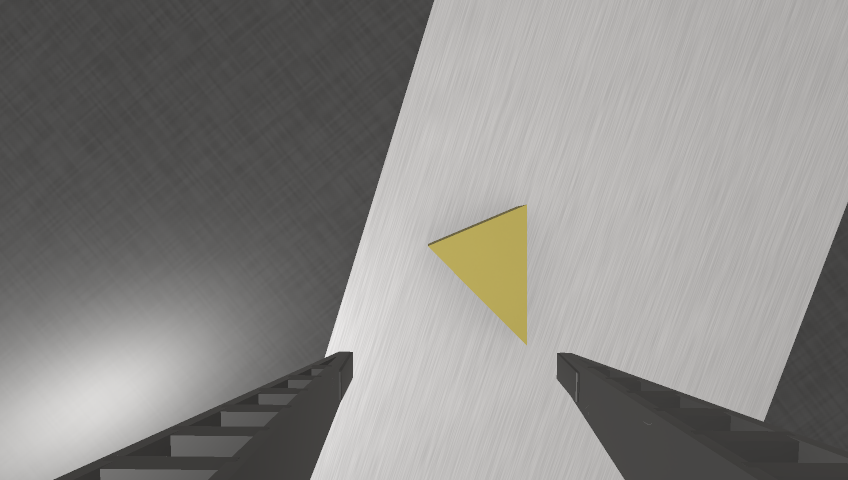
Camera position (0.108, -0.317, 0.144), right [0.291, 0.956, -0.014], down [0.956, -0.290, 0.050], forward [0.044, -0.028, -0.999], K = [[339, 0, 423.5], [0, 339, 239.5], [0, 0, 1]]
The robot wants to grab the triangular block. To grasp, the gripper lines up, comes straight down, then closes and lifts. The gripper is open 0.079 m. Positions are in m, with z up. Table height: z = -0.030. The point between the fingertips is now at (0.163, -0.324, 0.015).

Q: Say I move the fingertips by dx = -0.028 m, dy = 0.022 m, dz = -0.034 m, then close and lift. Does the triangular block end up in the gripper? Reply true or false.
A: true
